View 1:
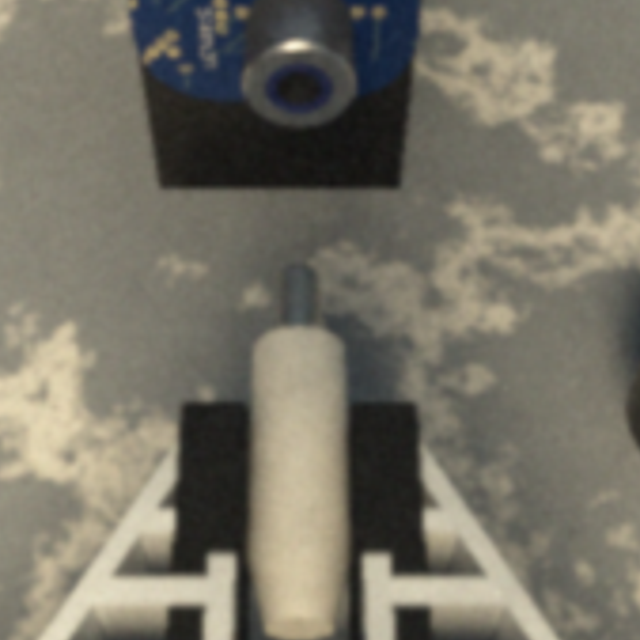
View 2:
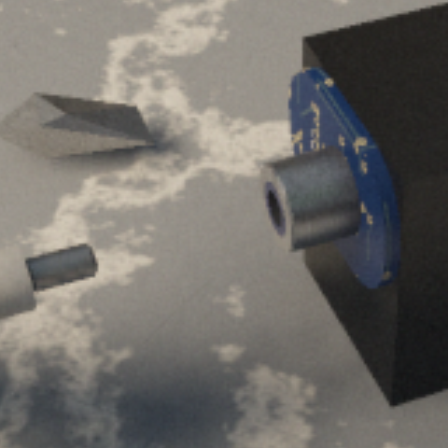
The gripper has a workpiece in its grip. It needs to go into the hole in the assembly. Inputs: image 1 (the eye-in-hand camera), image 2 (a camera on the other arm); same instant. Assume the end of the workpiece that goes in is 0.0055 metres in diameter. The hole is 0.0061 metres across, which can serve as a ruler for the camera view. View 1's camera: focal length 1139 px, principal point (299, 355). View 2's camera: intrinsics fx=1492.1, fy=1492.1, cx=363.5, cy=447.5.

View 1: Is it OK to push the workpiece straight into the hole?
Yes. It's lined up and straight, so slide it straight in.
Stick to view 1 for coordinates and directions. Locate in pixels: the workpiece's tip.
(299, 274)
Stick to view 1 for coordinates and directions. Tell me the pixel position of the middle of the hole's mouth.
(298, 88)
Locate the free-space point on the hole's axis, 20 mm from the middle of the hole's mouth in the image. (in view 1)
(298, 204)
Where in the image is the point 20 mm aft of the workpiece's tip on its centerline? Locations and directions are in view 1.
(299, 421)
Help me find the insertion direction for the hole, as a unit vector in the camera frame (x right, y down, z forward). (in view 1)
[0.00, -0.85, 0.53]
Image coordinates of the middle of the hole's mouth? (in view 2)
(275, 208)
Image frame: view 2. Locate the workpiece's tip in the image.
(94, 258)
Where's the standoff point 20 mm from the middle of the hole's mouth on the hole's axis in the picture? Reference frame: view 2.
(158, 240)
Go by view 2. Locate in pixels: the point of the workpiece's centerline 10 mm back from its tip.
(32, 275)
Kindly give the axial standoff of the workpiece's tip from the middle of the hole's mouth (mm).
30.7
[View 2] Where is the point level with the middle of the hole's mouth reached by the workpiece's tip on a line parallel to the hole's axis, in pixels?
(275, 209)
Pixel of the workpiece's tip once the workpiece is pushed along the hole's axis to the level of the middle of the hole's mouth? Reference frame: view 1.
(299, 88)
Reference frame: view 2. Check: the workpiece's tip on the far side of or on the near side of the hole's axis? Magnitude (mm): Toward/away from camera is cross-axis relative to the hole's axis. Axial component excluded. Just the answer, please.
0.0 mm
